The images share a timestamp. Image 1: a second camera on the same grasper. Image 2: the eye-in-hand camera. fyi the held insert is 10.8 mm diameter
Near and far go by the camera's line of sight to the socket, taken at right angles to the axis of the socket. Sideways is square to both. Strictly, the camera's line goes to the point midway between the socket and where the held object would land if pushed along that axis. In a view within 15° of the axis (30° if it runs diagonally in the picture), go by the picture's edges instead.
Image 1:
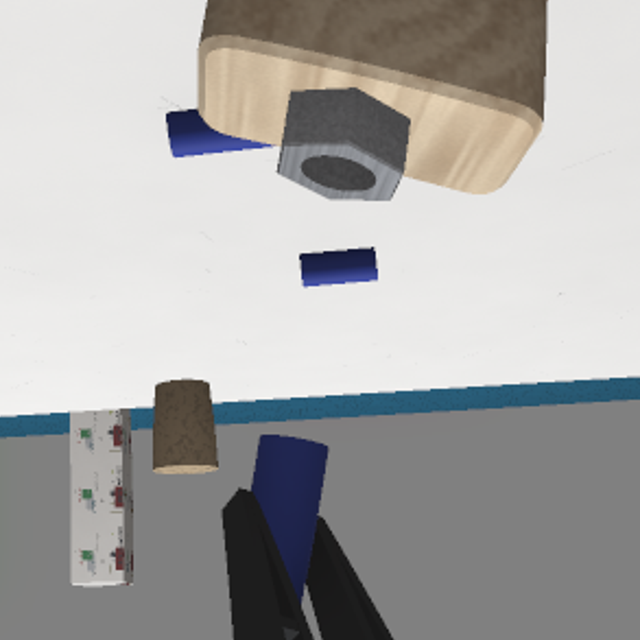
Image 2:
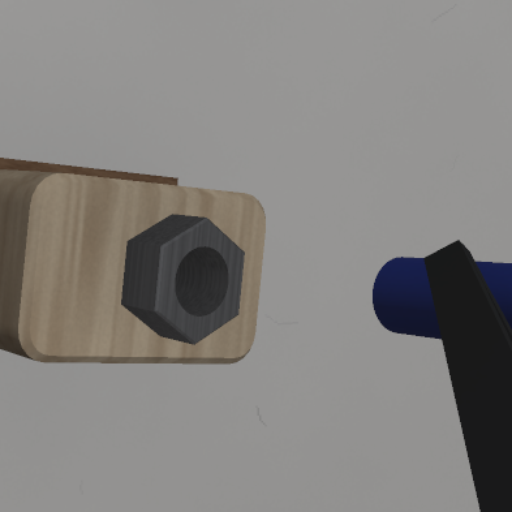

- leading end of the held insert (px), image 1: (294, 441)
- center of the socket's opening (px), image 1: (338, 174)
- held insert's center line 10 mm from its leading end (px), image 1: (283, 508)
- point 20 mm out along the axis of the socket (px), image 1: (317, 292)
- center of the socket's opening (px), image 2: (202, 281)
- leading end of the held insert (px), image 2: (400, 295)
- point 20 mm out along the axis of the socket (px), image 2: (287, 296)
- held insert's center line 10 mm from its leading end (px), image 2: (459, 300)
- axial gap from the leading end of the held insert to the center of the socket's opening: 0.043 m
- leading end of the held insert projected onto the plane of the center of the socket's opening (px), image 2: (197, 263)
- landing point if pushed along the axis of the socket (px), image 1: (344, 183)

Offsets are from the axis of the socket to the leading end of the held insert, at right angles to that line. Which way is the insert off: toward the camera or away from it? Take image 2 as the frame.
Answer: Toward the camera, 2 mm.

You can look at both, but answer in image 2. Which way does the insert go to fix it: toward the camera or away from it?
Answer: Away from the camera, 2 mm.

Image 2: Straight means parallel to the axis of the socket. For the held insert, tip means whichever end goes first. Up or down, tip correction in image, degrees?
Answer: Up 2°

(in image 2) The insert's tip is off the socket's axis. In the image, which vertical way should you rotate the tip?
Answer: Up

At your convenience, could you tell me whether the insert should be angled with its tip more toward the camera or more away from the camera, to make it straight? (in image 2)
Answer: Toward

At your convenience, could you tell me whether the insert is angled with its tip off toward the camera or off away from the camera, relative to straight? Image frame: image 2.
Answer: Away

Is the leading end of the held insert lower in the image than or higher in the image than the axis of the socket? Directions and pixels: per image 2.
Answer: higher

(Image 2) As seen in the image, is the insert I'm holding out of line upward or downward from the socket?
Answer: upward

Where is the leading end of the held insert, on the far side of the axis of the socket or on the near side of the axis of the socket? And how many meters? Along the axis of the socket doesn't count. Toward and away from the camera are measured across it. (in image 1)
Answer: 0.003 m to the far side

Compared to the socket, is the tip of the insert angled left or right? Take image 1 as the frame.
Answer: Left.

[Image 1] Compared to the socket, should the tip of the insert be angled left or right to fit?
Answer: Right.
